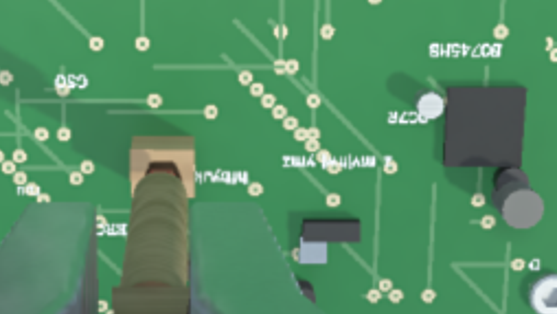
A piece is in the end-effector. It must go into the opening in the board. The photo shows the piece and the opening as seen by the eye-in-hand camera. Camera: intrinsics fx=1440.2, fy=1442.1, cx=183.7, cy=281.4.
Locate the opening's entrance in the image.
(162, 174)

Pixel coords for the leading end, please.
(161, 180)

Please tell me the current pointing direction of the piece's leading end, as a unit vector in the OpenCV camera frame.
[0.00, -0.31, 0.95]

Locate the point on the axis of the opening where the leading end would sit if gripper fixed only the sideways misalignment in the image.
(162, 179)

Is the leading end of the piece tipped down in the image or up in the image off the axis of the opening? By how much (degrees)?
0°

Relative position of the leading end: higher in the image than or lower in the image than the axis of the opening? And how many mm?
0.0 mm

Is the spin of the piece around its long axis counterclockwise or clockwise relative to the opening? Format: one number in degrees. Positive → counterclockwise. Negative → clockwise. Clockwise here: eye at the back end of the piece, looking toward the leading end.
0

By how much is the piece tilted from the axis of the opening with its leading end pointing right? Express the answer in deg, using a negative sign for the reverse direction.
0
